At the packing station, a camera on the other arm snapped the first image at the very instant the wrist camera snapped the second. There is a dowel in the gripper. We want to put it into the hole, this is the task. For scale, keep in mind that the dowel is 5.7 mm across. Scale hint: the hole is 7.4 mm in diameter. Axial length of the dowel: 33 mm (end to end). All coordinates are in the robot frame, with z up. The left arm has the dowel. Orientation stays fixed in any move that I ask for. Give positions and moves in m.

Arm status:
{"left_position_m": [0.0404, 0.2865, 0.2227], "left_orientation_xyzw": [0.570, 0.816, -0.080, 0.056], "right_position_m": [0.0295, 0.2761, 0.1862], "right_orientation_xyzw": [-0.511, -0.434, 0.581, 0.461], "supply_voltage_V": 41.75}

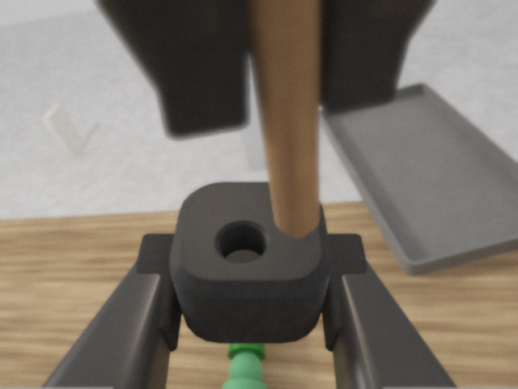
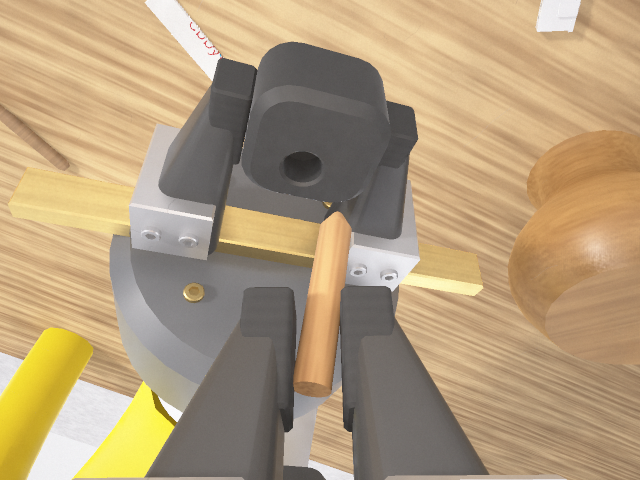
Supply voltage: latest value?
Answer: 41.75 V

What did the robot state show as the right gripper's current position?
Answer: [0.0295, 0.2761, 0.1862]
